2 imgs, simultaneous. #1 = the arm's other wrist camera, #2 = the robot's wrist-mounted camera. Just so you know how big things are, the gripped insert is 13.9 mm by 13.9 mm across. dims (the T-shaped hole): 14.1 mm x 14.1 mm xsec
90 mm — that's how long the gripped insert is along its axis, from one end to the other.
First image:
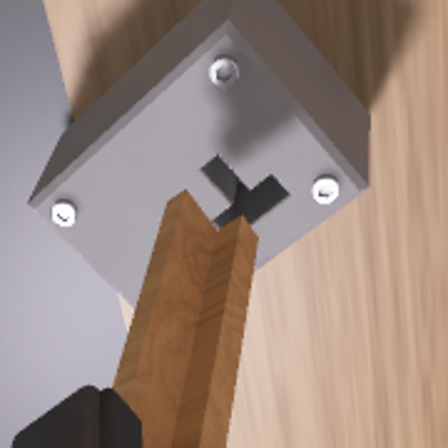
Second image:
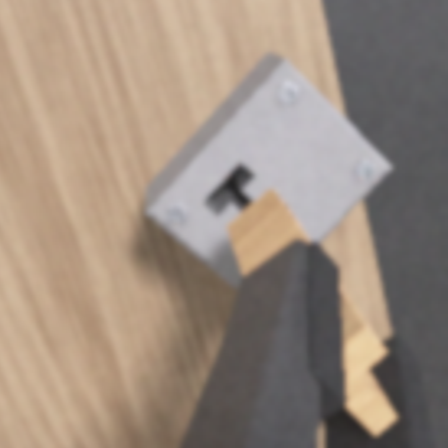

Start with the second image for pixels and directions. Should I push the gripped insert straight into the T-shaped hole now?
No. Twist the gripped insert 6 degrees anticlockwise, as seen from its back end. Shift the gripped insert 4.1 mm to the left and 2.2 mm toward the top of the picture. Then slide it straight in.
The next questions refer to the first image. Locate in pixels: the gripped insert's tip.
[201, 227]
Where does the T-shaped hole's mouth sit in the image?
[234, 190]
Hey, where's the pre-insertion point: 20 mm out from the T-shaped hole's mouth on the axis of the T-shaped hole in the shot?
[223, 245]
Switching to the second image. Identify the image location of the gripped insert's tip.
[268, 228]
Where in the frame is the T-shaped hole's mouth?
[242, 202]
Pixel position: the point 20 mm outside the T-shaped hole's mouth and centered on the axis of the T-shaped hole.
[251, 221]
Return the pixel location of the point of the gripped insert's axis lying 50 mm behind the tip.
[305, 298]
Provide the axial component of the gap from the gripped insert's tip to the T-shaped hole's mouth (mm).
18.7 mm
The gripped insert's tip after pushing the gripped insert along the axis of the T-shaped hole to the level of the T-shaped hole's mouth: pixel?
[258, 210]
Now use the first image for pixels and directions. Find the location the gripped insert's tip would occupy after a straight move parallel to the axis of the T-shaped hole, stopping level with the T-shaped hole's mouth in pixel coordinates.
[213, 177]
